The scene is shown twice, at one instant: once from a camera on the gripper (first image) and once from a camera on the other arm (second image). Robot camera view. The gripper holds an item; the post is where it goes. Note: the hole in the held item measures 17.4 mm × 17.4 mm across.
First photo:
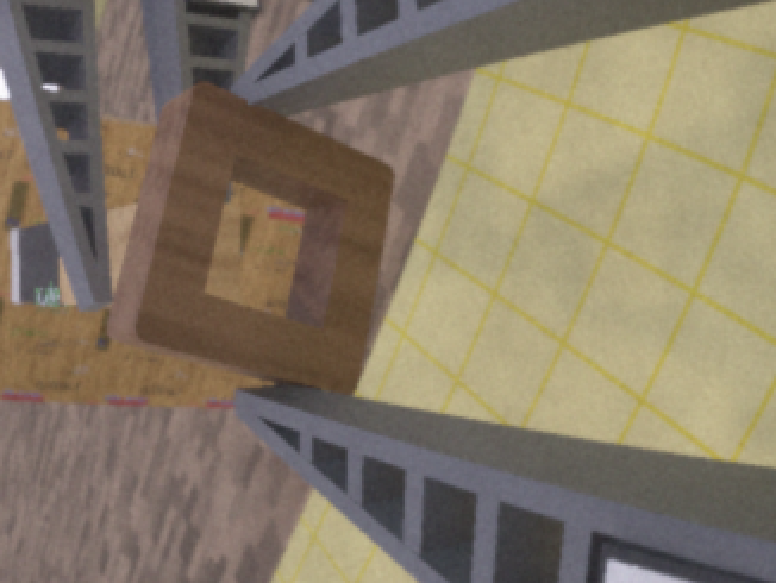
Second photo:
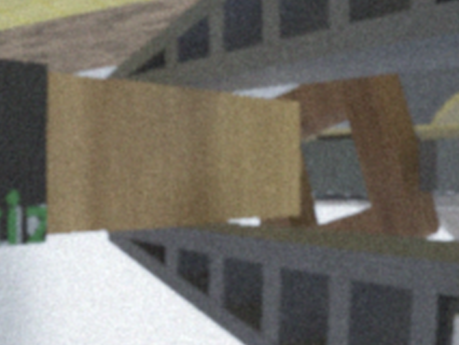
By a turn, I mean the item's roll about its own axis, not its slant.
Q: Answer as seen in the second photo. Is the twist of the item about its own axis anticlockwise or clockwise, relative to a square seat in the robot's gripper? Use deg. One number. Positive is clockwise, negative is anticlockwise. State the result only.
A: -17.2

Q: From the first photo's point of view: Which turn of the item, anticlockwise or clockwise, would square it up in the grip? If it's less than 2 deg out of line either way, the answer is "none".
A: anticlockwise
